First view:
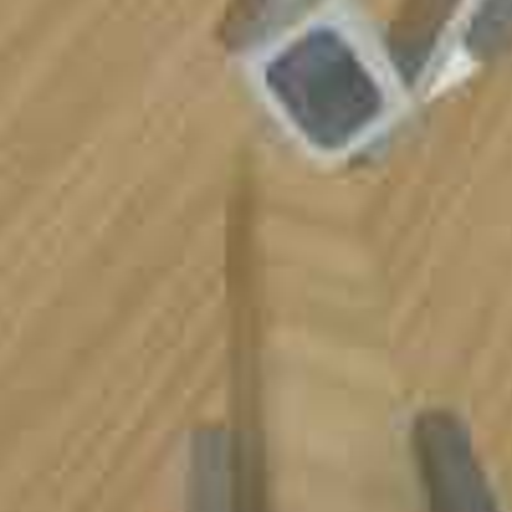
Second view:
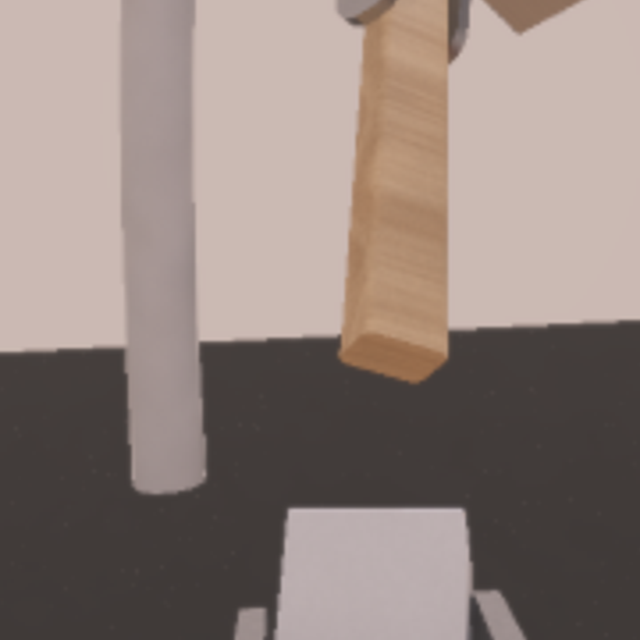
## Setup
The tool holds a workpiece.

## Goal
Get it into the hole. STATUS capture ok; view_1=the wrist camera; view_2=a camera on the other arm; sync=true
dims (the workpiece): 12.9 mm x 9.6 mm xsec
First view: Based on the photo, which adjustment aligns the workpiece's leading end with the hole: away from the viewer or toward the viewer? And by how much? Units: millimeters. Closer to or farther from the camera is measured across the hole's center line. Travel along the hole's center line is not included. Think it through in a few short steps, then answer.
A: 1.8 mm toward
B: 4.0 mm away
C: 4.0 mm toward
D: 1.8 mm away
The first view: leading end at (287, 197), hole at (324, 89)
The second view: leading end at (393, 357), hole at (383, 534)
Let g be the gap along the axis, d the offset away from the first view's camera, and s the offset to the right in the first view
s ≈ -7.1 mm
In the first view it looks 10.7 mm out along the axis: 0.27 g + 0.96 d + 0.06 s = 10.7
In the second view it looks 22.5 mm out along the axis: 0.94 g - 0.18 d + 0.29 s = 22.5
Solving: g = 26.9 mm, d = 4.0 mm
Answer: C
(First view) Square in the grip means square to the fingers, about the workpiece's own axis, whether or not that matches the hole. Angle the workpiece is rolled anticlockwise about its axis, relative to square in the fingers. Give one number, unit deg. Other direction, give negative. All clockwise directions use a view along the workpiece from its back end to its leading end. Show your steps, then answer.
Across its leading end, its midline runs from (235, 179) to (339, 215)
Square in the fingers, that would run from (231, 200) to (342, 194)
So it's rolled about 22° clockwise
Answer: -22
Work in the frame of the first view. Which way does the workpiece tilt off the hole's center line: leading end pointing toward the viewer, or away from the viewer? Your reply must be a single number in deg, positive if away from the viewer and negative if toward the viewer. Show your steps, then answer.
Leading end at (287, 197)
50 mm back along its center line: (313, 396)
If it were straight, that would be at (313, 396)
The difference has a component of 0.0 px away from the viewer
At about 11.63 px/mm, that's 0.0 / 11.63 = 0.0 mm
Its back end leans asin(0.0 / 50) = 0° that way
Answer: 0
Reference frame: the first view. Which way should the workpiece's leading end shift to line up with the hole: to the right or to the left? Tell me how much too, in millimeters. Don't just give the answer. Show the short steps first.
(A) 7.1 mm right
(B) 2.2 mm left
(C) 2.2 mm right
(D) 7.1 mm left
Leading end at (287, 197), hole at (324, 89)
Gap along the axis ≈ 27.0 mm
Pushed straight in, it lands at (278, 129)
Its miss has a component of 53.2 px to the left
Scale that way ≈ 7.53 px/mm
Offset = 53.2 / 7.53 = 7.1 mm
Answer: A
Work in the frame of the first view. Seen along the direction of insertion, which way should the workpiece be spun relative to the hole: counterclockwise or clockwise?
It should be spun clockwise.
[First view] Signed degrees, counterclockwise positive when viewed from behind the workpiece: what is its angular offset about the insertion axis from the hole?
+33
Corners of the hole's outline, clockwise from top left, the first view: (257, 72), (326, 20), (391, 107), (323, 159)
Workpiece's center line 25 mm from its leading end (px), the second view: (399, 209)
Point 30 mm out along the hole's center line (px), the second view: (392, 306)
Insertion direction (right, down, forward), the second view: [-0.05, 0.76, -0.65]
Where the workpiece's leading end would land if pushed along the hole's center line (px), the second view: (385, 559)
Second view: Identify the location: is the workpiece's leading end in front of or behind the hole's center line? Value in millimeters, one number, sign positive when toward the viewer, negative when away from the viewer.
-8.1
